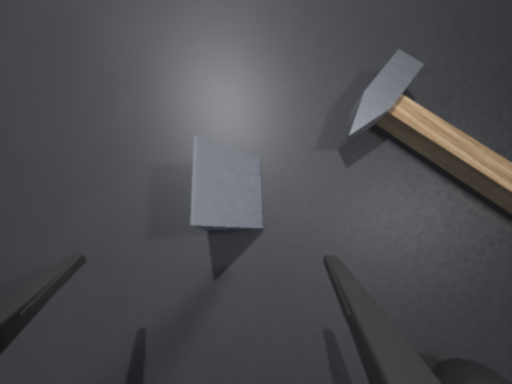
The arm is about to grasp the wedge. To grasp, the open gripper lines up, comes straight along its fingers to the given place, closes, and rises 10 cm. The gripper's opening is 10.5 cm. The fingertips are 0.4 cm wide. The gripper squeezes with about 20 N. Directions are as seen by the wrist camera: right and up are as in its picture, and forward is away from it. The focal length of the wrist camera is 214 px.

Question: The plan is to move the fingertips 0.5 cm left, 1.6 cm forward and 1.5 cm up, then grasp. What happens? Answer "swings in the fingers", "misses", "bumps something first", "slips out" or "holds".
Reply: misses
